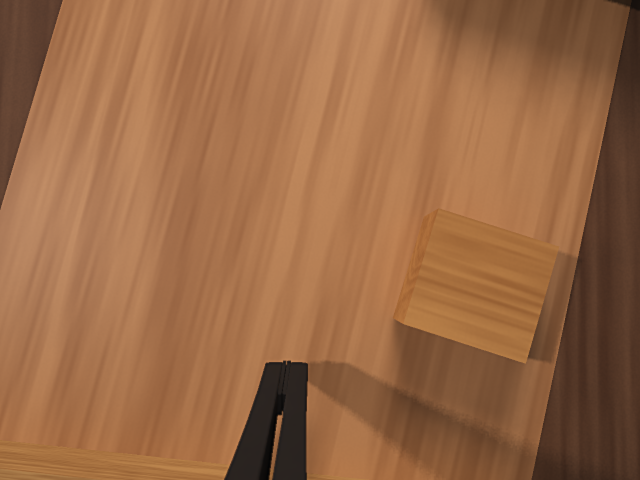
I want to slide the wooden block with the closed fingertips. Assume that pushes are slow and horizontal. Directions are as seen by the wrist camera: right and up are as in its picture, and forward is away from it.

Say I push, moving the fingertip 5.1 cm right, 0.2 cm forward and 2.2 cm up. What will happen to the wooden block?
It slides along with almost no turn.
